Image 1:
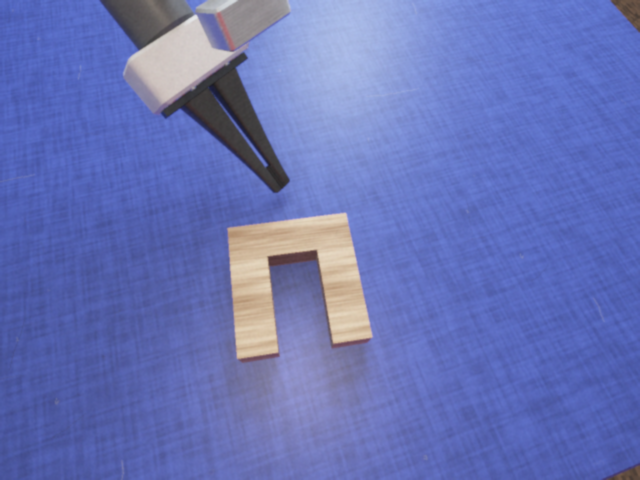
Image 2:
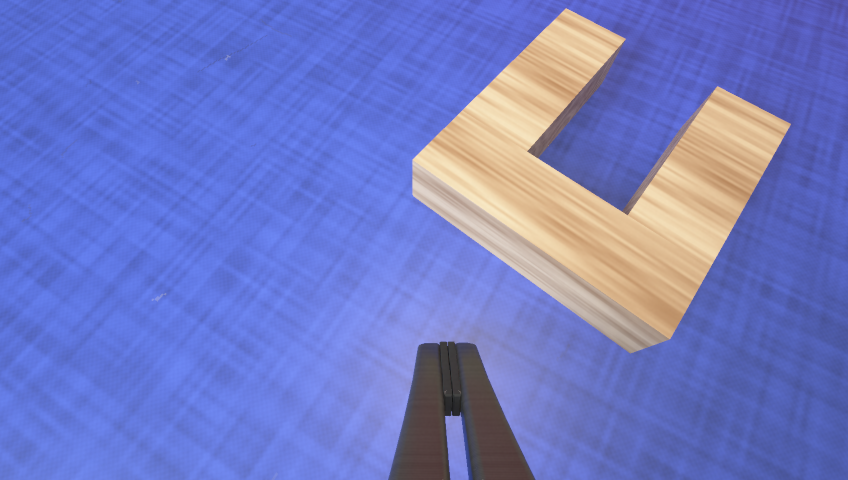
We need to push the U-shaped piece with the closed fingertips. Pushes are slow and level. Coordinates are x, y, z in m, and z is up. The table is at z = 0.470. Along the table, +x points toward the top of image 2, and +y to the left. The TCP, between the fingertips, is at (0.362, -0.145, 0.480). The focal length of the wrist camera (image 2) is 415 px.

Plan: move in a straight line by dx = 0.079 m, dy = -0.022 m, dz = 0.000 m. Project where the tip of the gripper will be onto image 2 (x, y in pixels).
(497, 152)

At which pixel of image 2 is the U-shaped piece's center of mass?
(586, 171)

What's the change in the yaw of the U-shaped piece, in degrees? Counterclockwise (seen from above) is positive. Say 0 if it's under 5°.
-24
